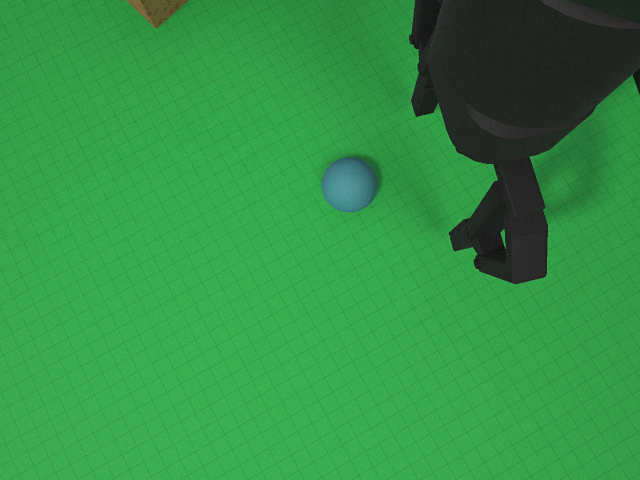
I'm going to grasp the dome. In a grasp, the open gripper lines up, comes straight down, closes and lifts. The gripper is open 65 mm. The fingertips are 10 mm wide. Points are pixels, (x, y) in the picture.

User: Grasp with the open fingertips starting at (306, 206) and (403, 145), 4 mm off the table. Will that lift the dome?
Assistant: Yes
